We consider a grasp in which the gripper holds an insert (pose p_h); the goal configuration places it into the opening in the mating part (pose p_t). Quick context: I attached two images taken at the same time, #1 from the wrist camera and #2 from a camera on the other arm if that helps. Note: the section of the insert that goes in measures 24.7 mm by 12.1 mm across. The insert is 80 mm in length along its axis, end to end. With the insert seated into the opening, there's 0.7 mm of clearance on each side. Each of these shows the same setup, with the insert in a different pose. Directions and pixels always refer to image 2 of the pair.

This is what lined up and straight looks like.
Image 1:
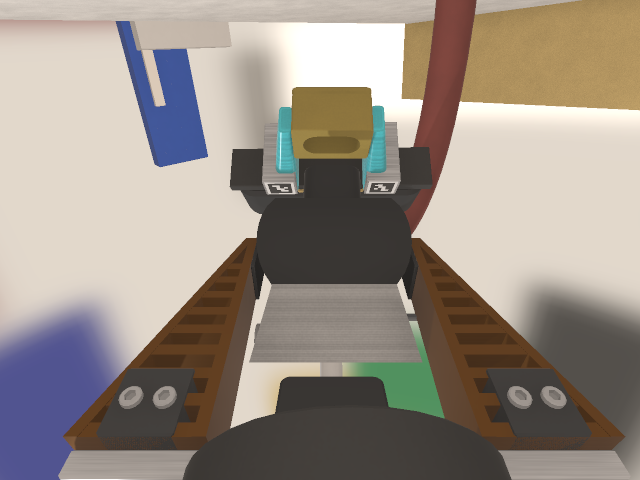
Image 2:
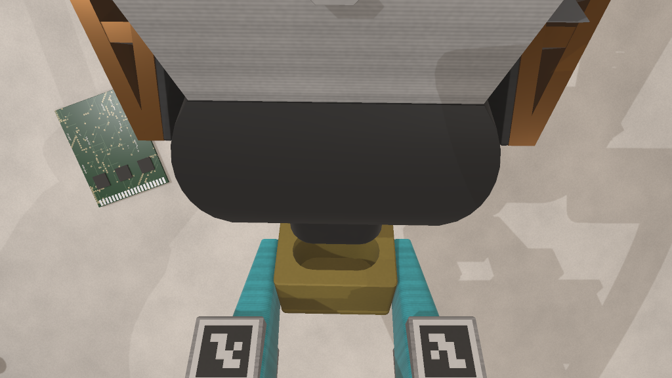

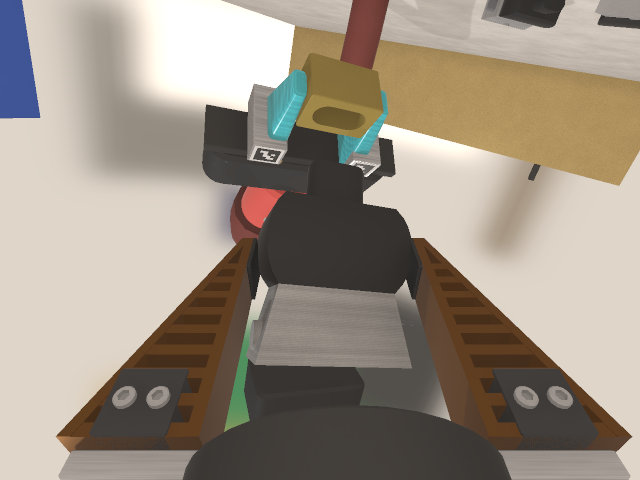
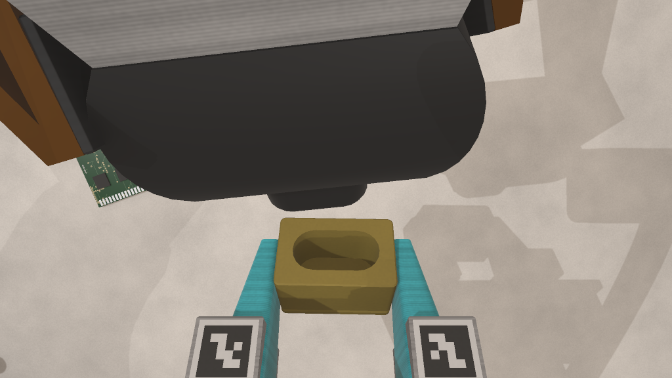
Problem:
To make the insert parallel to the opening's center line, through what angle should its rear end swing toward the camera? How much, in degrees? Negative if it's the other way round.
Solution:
-7

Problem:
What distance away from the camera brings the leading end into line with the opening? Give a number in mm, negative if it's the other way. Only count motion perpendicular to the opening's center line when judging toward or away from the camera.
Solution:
-2.1

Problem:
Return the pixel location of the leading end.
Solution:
(317, 188)

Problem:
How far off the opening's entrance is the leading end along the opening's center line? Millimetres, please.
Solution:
27.6 mm

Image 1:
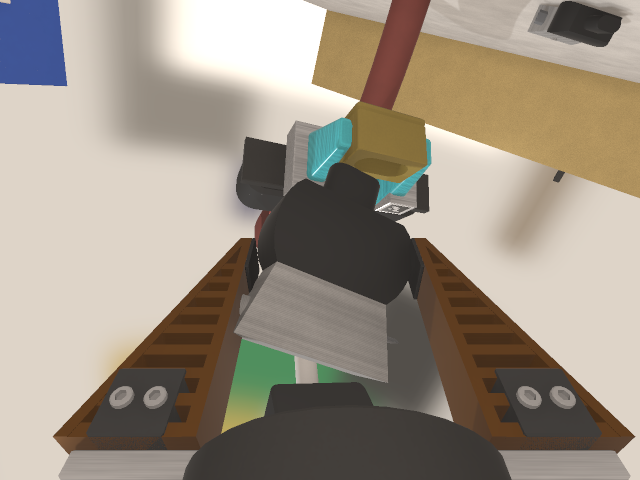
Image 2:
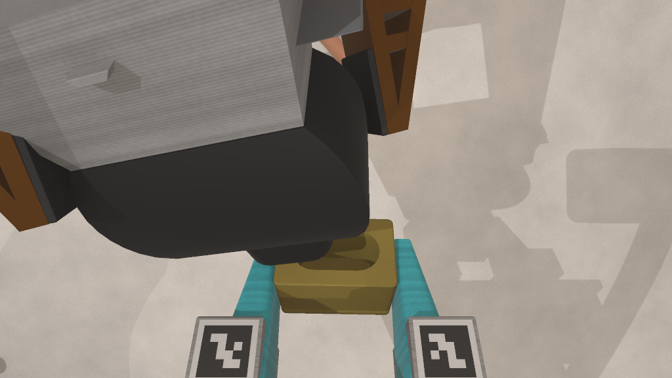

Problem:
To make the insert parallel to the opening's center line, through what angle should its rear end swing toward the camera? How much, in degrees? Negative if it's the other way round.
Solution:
2

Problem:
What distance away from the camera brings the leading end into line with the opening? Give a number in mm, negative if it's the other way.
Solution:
0.5

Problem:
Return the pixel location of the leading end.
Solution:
(293, 245)

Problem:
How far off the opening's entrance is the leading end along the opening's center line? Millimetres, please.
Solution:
5.8 mm

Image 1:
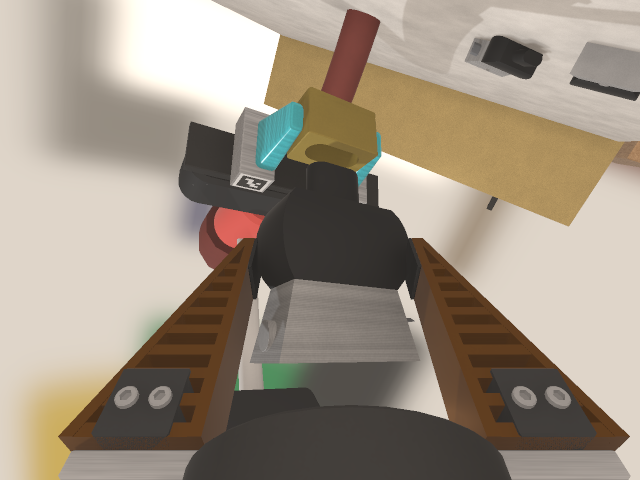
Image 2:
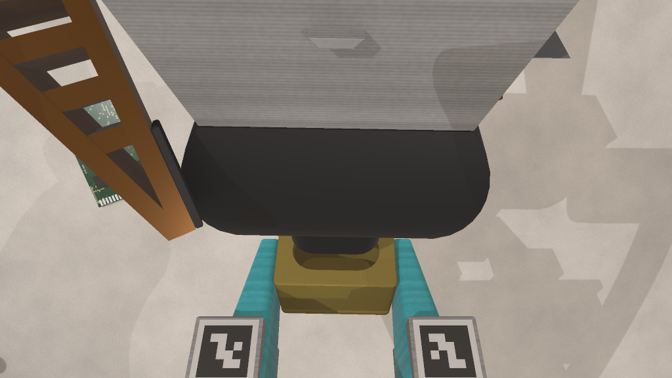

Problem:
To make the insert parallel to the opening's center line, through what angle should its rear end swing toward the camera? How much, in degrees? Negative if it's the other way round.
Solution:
0

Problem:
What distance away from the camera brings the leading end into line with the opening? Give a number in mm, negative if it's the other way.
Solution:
-0.1

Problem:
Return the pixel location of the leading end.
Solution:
(335, 236)

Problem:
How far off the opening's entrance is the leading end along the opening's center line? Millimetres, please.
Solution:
7.7 mm
